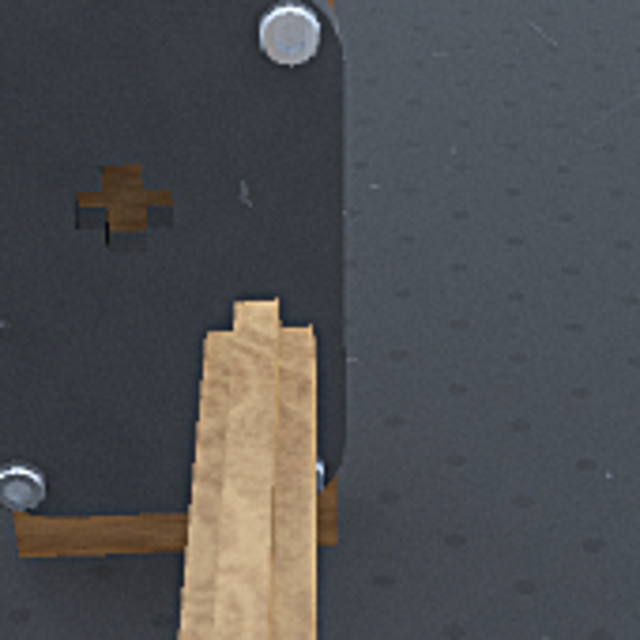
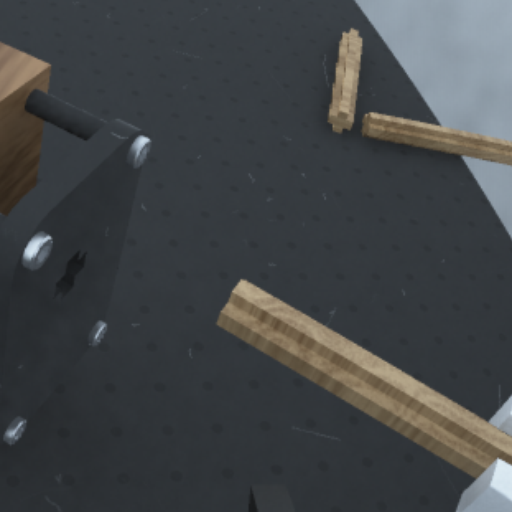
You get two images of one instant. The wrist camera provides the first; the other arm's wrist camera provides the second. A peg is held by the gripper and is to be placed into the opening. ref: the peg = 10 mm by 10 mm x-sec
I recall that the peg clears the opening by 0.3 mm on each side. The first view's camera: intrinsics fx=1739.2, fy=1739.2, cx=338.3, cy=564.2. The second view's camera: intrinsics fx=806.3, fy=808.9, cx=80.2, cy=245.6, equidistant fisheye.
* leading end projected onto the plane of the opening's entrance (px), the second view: (108, 235)
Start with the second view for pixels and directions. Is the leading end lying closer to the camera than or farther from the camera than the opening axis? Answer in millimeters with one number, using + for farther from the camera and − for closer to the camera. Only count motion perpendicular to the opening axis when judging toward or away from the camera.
10
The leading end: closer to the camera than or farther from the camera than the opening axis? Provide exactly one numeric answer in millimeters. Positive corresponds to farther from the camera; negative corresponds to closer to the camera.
10
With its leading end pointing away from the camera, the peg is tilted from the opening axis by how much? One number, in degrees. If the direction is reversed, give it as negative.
2
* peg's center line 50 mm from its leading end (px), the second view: (454, 433)
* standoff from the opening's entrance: 28 mm
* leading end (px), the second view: (230, 301)
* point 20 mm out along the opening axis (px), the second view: (162, 326)
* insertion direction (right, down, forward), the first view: [-0.06, -0.63, 0.78]
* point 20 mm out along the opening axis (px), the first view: (115, 307)
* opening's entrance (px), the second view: (70, 275)
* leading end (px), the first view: (261, 347)
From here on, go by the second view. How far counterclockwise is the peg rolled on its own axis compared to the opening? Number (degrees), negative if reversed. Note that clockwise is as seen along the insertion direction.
3
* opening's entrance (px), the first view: (123, 210)
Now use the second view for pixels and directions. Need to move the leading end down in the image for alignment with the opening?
yes
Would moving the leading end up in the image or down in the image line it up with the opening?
down
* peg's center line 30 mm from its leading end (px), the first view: (252, 544)
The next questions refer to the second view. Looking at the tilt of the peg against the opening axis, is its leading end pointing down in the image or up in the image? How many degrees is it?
up, 2°
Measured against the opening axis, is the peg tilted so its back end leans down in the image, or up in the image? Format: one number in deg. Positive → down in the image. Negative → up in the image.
2
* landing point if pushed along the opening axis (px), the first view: (255, 208)
